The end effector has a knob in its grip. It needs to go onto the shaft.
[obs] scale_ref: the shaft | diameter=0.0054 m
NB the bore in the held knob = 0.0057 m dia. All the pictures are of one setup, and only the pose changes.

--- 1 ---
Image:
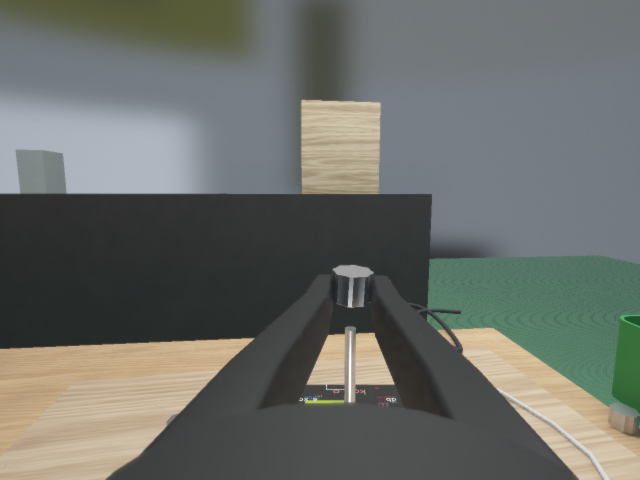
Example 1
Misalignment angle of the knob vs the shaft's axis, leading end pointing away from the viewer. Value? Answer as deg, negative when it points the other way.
5

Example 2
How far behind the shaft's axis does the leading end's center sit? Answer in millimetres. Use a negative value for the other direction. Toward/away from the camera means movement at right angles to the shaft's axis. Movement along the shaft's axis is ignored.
-4.8
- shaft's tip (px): (350, 328)
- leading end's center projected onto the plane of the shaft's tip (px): (350, 332)

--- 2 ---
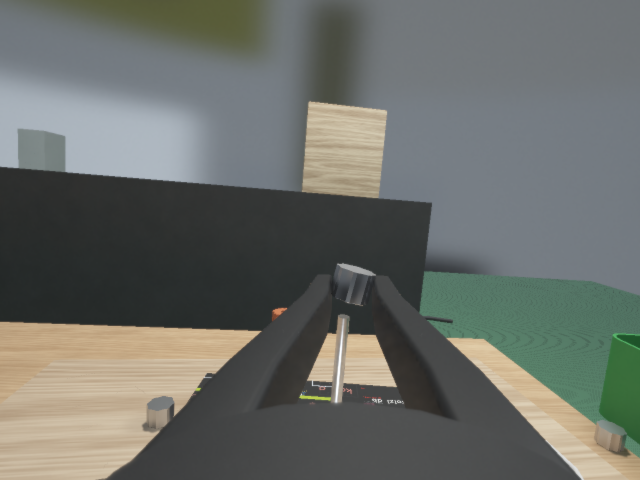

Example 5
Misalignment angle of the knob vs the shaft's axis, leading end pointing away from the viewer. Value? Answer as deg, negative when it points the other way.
-3

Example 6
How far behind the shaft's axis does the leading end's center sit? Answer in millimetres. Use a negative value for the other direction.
-2.4
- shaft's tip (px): (343, 316)
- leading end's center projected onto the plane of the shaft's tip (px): (346, 318)

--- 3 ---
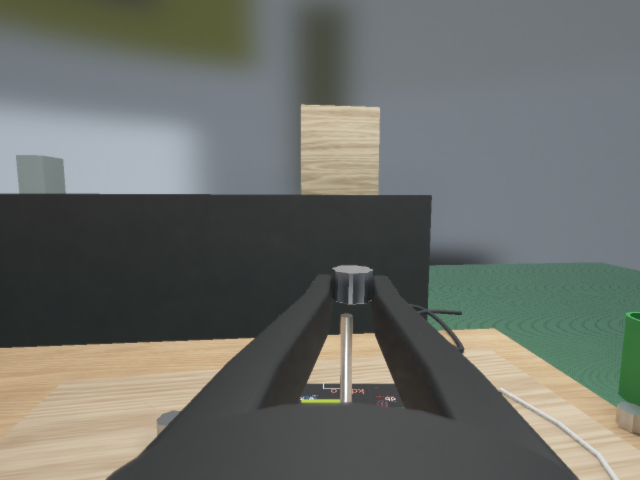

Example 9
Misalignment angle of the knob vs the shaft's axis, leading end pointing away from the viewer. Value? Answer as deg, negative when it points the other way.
0

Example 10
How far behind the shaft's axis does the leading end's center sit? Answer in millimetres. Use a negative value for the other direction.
2.0
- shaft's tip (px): (346, 315)
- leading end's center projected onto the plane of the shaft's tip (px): (351, 314)
